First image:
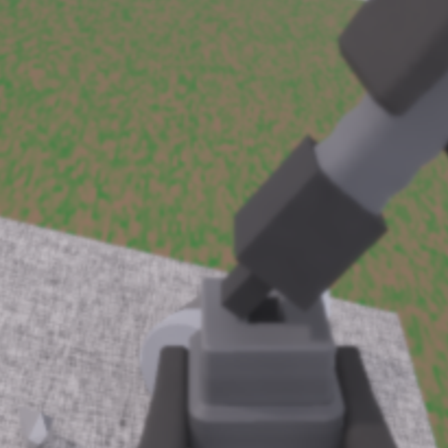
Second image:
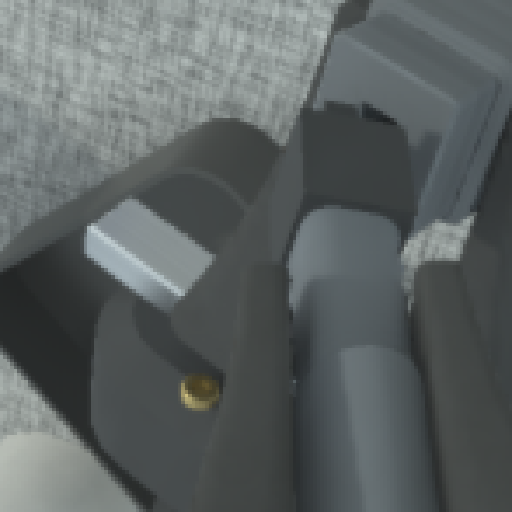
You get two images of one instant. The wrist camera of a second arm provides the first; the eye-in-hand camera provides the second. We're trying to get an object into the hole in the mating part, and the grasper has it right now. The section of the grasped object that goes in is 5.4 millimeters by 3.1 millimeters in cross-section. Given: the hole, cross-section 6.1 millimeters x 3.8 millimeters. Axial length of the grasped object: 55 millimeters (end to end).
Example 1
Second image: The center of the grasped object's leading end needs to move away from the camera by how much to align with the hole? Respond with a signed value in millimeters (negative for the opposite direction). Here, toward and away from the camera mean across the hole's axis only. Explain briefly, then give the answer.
The second image: leading end at [333, 124], hole at [371, 140]
The first image: leading end at [230, 301], hole at [264, 308]
Let g be the gap along the axis, d the offset away from the second image's camera, and s the offset downward in the second image
s ≈ -3.0 mm
In the second image it looks 2.3 mm out along the axis: 0.64 g + 0.77 d + 0.01 s = 2.3
In the first image it looks 0.7 mm out along the axis: 0.87 g - 0.43 d - 0.25 s = 0.7
Solving: g = 1.0 mm, d = 2.2 mm
Answer: -2.2

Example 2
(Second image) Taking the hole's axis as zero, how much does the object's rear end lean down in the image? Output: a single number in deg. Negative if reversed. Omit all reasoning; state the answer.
32

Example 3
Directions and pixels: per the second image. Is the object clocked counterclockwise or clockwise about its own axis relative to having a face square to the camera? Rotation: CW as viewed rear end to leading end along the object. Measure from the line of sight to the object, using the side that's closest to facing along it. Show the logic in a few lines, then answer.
Across its leading end, its midline runs from [317, 121] to [349, 128]
Square to the camera, that would run from [316, 126] to [349, 123]
So it's rolled about 20° clockwise
Answer: clockwise

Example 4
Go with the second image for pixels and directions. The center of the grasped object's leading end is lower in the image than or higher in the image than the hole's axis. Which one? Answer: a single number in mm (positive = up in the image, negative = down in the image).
3.0

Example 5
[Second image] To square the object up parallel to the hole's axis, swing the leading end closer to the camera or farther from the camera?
closer

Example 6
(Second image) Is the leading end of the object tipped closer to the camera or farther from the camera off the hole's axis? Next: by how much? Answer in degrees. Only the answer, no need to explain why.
24° farther

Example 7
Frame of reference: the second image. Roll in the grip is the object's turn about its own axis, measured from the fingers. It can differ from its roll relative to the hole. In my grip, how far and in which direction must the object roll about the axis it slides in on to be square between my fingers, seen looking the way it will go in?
15° counterclockwise

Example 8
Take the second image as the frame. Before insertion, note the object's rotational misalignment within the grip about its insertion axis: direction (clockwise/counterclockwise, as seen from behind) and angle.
Clockwise, 15°
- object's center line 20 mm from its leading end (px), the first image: [357, 169]
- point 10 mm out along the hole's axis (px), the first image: [267, 226]
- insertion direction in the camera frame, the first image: [0.00, 0.86, 0.52]
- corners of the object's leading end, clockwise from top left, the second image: [324, 98], [357, 104], [341, 150], [309, 144]
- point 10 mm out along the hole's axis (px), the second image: [308, 177]
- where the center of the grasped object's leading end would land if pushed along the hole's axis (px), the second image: [339, 121]
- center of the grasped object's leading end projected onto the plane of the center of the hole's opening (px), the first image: [230, 309]
